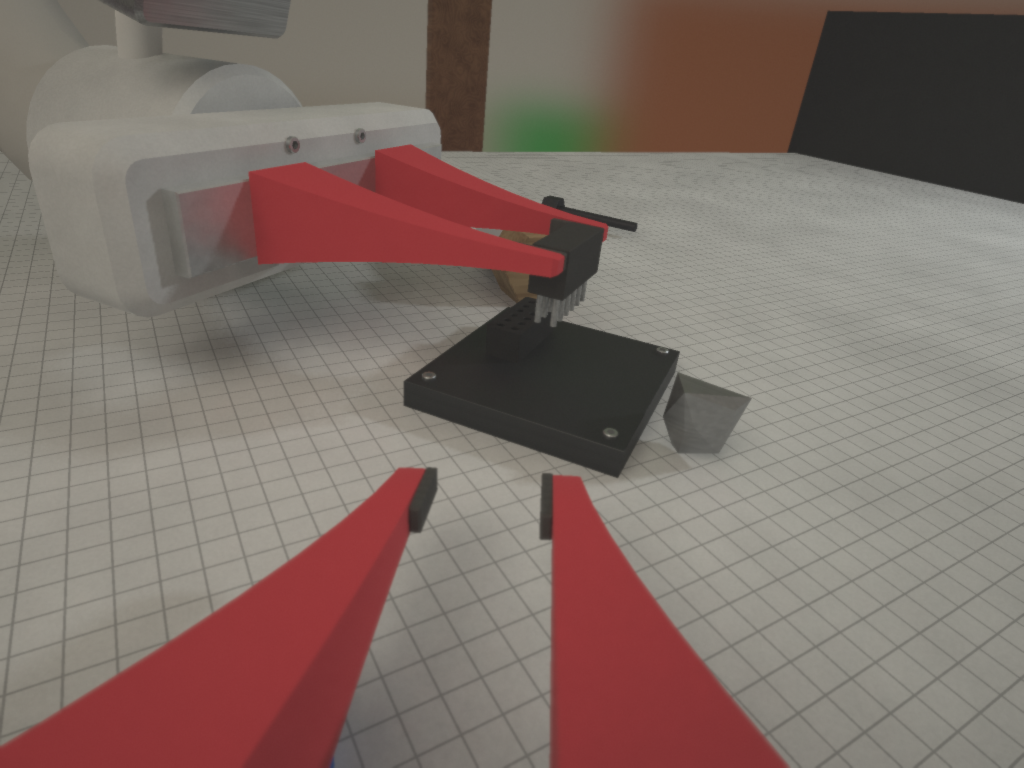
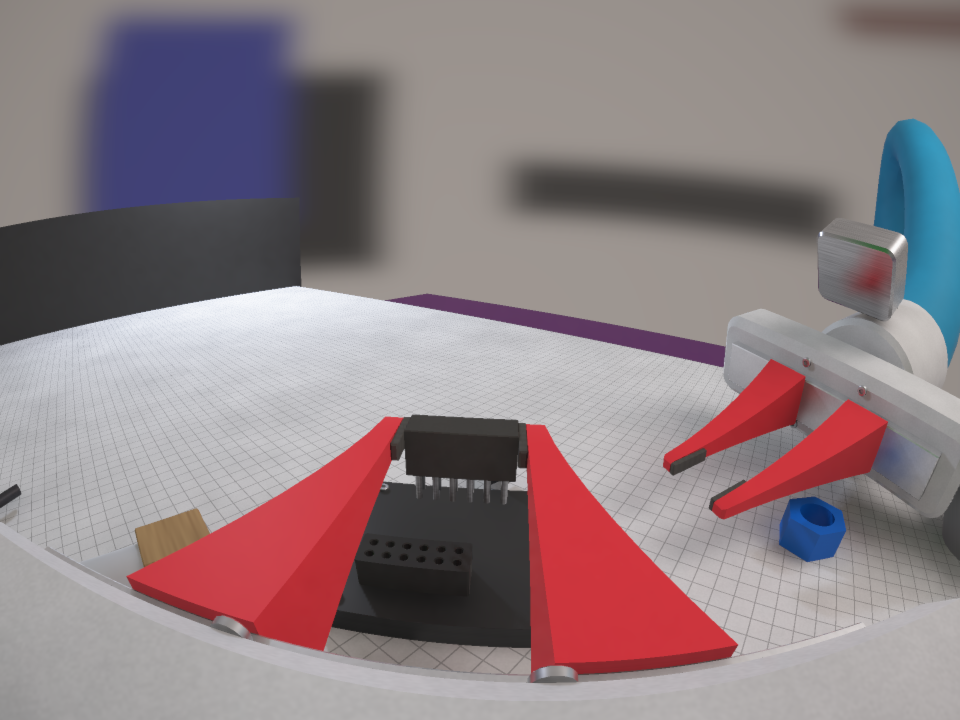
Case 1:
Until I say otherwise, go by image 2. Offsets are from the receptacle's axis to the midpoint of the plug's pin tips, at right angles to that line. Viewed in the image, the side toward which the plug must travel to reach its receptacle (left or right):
Left
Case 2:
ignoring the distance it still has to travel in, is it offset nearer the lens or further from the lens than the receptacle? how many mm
further from the lens, 15.0 mm
